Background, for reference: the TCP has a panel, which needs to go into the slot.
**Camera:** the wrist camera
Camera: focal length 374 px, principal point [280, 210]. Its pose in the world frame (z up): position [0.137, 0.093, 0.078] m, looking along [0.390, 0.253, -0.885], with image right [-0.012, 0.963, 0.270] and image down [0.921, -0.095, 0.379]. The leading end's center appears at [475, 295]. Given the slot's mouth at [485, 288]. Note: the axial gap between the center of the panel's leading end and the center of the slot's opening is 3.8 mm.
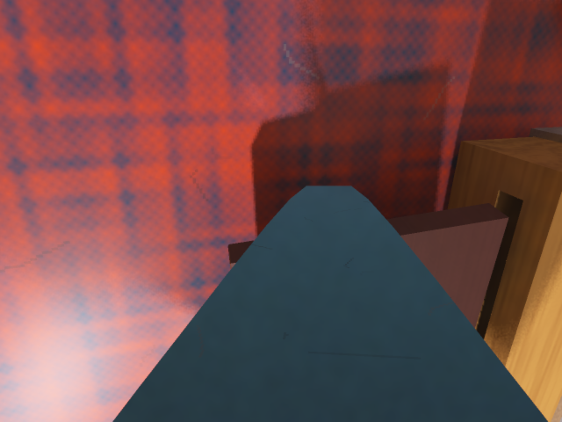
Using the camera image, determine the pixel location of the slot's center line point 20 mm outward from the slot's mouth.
[412, 301]
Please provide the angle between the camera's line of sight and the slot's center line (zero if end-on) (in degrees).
49.0
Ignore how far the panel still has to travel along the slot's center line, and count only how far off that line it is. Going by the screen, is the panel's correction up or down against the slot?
The correction is up on the screen.
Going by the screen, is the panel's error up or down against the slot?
The error is down on the screen.
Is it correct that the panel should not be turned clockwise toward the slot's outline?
Yes
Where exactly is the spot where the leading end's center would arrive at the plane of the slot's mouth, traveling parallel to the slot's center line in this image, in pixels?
[488, 293]
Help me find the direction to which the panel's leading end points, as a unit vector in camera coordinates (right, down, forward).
[0.98, -0.15, 0.12]
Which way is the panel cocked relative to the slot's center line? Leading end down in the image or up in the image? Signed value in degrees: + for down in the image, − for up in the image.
-0.5
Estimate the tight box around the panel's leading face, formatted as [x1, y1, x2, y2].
[450, 202, 509, 369]
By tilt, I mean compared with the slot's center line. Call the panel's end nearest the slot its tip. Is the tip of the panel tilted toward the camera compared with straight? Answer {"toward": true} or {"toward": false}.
{"toward": true}
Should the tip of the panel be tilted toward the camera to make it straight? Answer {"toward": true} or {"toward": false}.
{"toward": false}
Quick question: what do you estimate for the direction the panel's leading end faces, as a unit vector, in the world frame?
[-0.10, 0.99, 0.10]
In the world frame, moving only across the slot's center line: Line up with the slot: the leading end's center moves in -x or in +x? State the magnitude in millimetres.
0 mm
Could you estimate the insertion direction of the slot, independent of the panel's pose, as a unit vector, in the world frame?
[0.00, 1.00, 0.00]
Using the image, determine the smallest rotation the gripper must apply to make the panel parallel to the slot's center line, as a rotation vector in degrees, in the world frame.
[-6, 0, -6]
